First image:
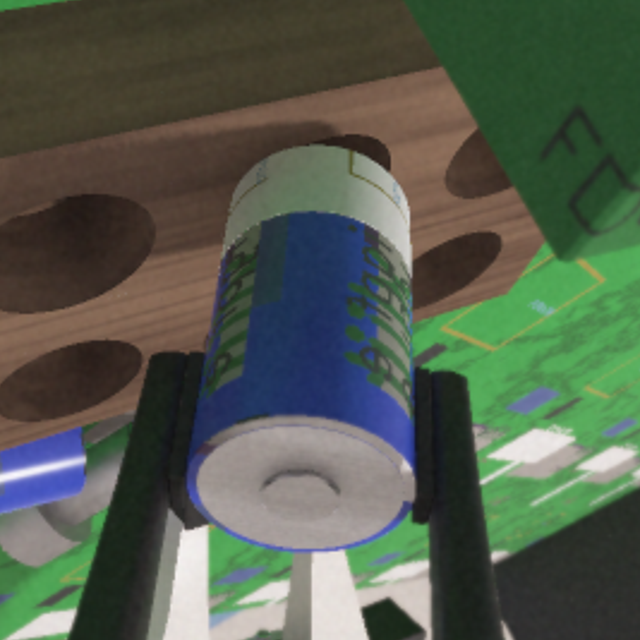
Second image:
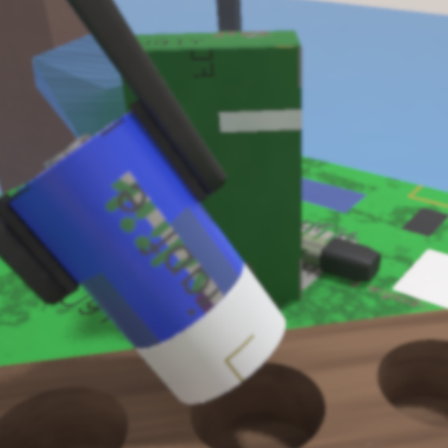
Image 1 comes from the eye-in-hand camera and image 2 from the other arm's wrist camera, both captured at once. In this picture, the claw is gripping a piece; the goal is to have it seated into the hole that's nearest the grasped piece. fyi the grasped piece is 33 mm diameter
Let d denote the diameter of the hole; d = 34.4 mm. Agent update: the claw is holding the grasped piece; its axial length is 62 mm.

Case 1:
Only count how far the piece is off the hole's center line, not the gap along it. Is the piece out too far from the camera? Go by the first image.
No

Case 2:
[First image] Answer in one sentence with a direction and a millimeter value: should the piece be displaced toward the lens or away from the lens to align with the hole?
It should be displaced 10 mm away from the lens.

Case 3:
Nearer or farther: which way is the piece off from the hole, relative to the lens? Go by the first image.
Nearer

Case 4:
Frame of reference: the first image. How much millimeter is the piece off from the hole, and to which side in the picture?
1 mm to the left

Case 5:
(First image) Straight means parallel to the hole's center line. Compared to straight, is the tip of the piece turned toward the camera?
No

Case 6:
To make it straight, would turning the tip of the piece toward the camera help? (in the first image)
Yes

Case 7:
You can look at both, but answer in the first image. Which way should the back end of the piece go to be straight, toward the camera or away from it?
Away from the camera, by 28°.

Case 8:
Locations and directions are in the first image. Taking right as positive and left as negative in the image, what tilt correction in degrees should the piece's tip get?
-19°
